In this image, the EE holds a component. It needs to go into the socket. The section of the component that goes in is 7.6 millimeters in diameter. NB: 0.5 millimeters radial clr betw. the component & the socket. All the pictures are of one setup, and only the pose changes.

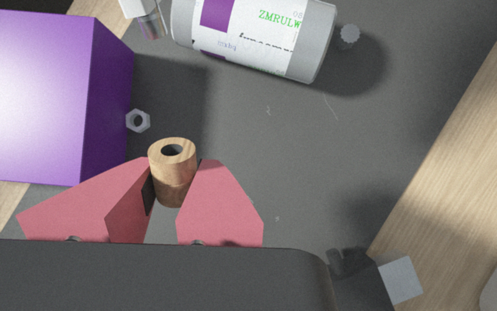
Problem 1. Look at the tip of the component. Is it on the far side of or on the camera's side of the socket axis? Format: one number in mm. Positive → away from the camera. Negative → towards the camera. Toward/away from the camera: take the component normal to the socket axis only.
6.2
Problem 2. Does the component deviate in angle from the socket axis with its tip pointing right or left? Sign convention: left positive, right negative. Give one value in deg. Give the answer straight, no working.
-12.5
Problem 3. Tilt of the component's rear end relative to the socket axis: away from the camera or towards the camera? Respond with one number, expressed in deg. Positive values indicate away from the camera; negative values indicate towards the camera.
-0.3
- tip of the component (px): (156, 36)
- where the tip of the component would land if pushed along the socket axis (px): (171, 141)

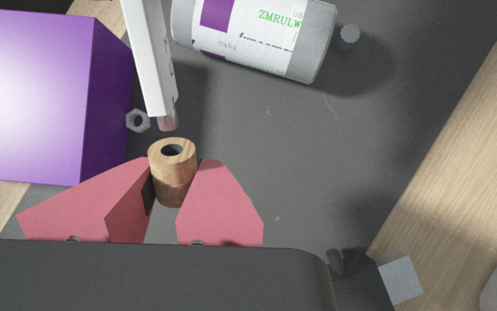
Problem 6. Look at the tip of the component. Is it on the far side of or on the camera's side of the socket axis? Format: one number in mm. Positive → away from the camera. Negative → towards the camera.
4.3
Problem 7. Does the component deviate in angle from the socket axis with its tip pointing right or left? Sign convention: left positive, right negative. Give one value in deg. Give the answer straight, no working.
-3.8
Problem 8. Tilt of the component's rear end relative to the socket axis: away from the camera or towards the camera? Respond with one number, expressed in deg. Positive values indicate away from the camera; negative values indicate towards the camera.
7.0
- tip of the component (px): (169, 127)
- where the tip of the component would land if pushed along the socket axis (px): (171, 143)

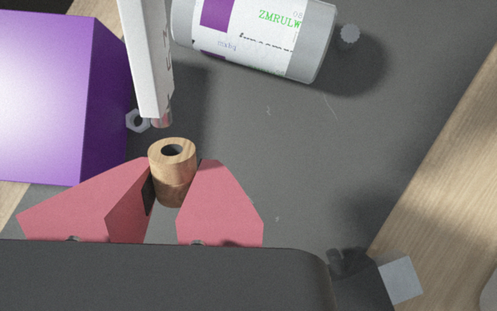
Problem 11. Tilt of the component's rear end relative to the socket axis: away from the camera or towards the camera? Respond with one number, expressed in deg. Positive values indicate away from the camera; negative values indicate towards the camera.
-5.1
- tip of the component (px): (162, 122)
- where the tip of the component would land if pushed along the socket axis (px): (166, 149)

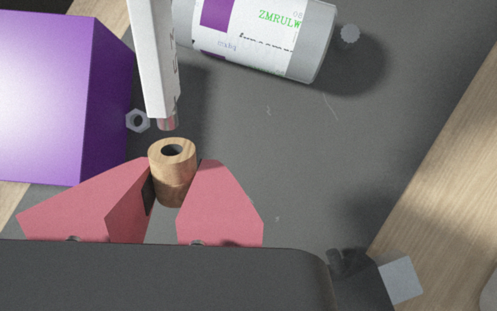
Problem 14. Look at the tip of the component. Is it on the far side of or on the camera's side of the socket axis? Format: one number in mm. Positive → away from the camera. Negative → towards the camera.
0.0
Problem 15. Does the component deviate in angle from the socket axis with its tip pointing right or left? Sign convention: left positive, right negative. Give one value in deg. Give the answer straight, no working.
0.0
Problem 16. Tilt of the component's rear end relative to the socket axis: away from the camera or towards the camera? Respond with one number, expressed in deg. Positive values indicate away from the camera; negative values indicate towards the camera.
0.0
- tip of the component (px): (168, 125)
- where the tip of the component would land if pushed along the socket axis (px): (171, 149)

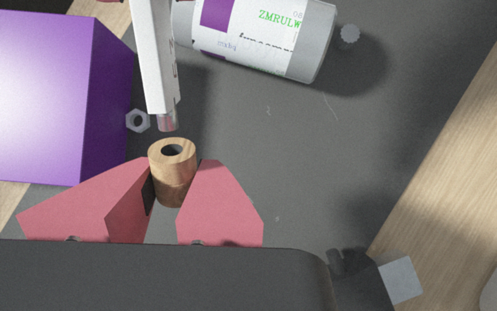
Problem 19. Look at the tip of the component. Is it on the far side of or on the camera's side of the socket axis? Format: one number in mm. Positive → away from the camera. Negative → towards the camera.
3.5
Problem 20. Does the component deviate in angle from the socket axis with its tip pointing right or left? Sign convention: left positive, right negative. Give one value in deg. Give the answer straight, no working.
-0.2
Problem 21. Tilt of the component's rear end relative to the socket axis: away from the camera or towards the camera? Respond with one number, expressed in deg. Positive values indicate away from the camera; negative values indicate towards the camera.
12.2
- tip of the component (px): (168, 128)
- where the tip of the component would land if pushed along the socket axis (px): (171, 144)

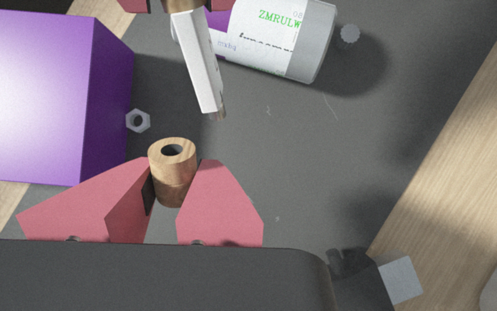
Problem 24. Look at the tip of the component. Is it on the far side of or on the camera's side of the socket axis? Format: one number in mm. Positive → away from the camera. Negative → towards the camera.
16.9
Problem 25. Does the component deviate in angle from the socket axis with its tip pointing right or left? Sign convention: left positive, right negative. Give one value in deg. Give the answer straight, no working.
-12.3
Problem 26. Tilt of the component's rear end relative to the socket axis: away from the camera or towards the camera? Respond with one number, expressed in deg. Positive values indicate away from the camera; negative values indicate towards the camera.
-3.3
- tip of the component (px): (218, 116)
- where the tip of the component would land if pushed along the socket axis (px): (218, 124)
